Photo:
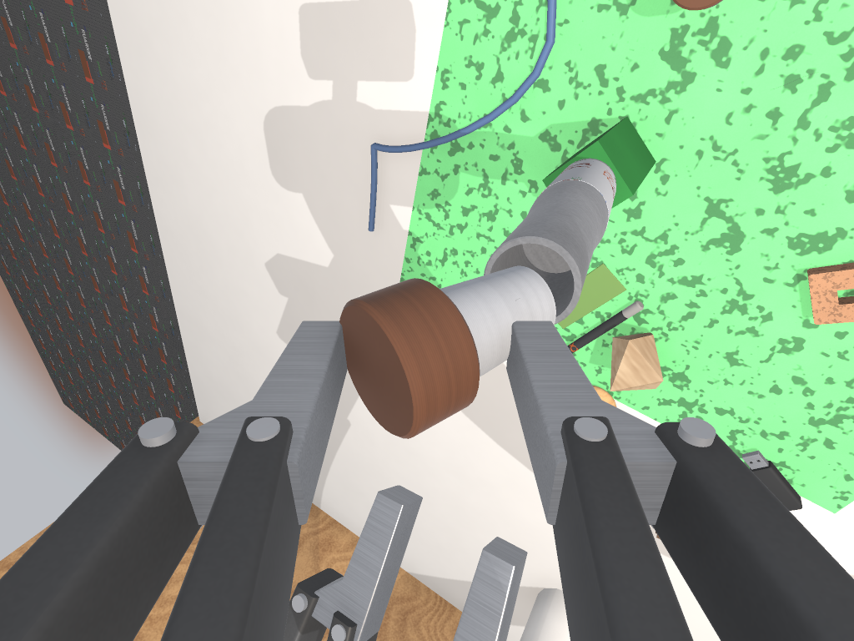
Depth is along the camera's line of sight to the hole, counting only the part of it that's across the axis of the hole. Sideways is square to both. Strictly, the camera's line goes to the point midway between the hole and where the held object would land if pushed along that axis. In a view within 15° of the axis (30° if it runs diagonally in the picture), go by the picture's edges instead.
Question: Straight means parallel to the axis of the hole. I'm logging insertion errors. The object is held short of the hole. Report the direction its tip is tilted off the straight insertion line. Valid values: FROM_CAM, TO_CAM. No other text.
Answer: TO_CAM
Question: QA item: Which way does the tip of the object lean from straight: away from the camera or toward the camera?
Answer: The tip leans 18° toward the camera.
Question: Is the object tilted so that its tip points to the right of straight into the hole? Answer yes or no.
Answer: yes
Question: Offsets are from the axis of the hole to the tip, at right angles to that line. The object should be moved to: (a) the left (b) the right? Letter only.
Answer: a
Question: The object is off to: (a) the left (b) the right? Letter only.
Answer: b
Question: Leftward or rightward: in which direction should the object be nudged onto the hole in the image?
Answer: Leftward
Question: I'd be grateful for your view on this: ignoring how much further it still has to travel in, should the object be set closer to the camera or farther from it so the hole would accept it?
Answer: closer
